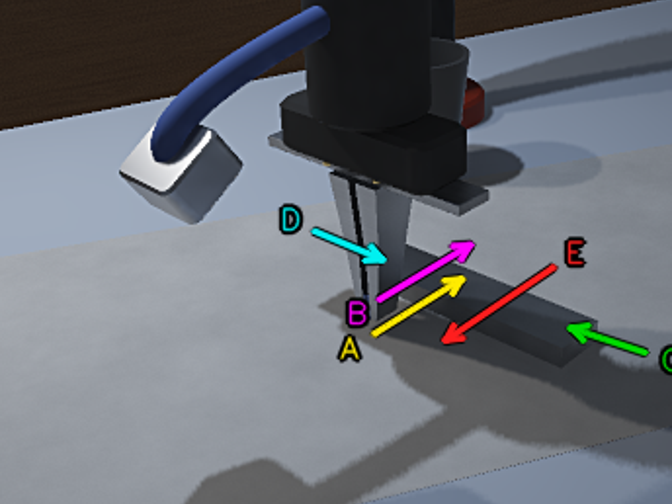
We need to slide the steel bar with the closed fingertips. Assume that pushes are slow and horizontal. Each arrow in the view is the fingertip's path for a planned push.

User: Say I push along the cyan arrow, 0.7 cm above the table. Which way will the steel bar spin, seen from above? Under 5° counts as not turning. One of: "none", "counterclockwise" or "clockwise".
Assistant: none
